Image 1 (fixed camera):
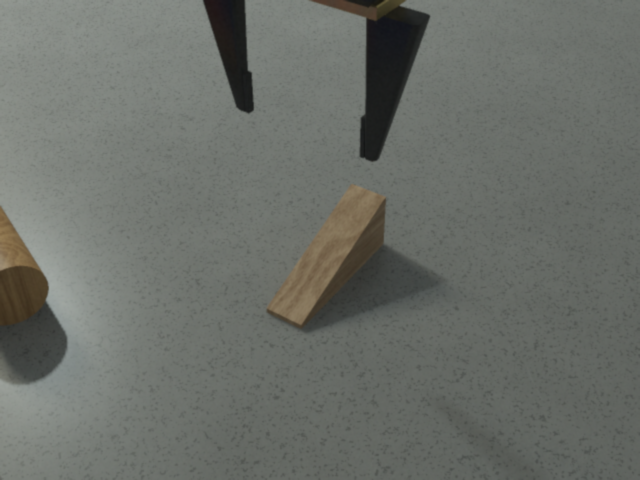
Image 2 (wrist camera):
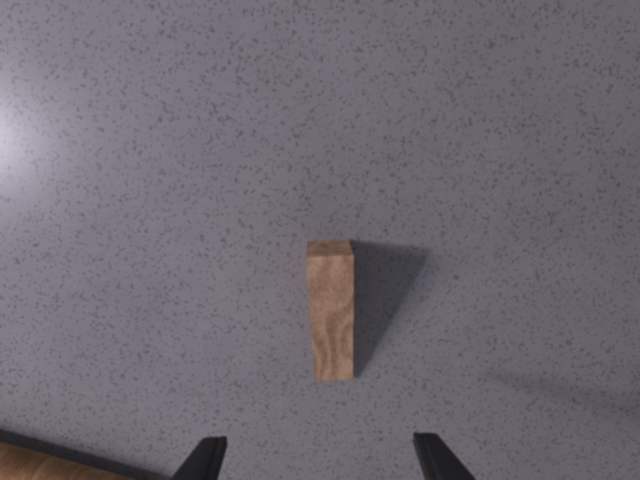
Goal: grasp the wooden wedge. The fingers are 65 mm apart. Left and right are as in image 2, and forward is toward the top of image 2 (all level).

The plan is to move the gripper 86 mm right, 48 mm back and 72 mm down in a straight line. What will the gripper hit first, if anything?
Nothing
